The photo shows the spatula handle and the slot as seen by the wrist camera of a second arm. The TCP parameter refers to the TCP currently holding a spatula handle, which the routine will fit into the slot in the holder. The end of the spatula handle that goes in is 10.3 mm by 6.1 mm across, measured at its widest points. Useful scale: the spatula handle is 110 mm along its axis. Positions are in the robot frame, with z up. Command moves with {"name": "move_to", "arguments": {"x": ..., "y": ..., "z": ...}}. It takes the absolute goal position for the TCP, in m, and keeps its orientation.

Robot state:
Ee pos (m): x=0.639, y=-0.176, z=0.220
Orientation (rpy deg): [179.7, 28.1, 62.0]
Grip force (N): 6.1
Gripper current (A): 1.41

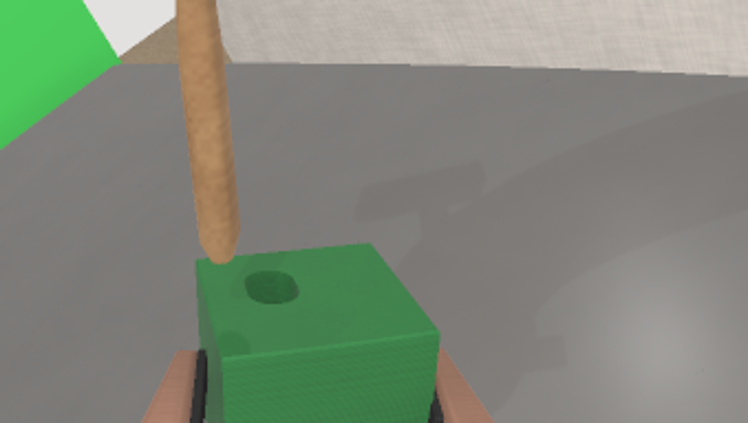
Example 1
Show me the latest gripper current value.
1.41 A
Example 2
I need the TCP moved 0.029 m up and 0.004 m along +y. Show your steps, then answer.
Now at x=0.639, y=-0.176, z=0.220
Move by x=0.000, y=0.004, z=0.029
x: 0.639 + 0.000 = 0.639
y: -0.176 + 0.004 = -0.172
z: 0.220 + 0.029 = 0.249
Answer: {"name": "move_to", "arguments": {"x": 0.639, "y": -0.172, "z": 0.249}}
